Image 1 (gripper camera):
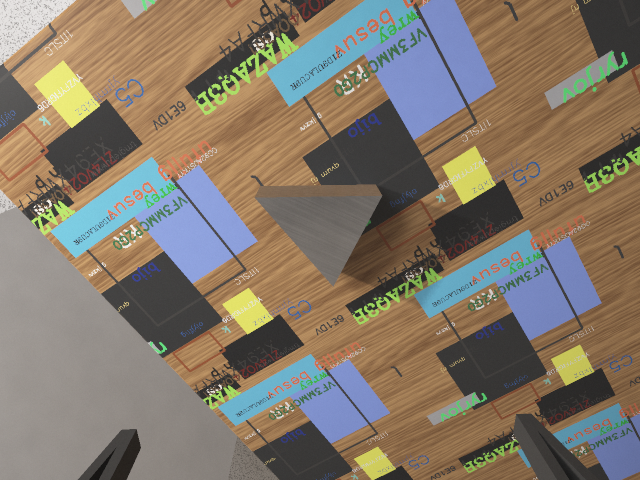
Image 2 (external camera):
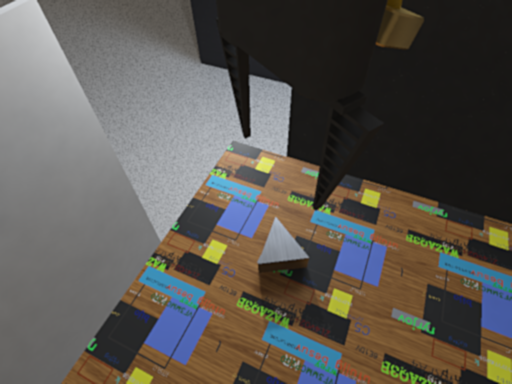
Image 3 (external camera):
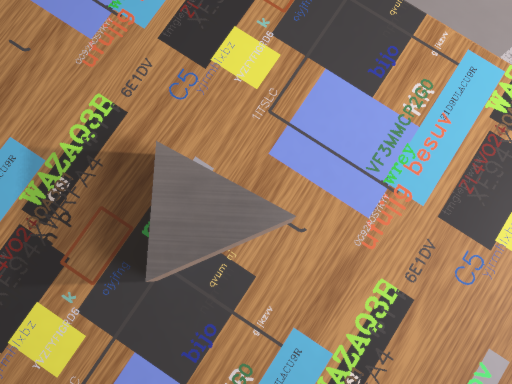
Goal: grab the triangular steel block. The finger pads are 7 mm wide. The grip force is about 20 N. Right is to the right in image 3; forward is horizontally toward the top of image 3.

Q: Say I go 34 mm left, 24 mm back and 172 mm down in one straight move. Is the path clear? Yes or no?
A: No
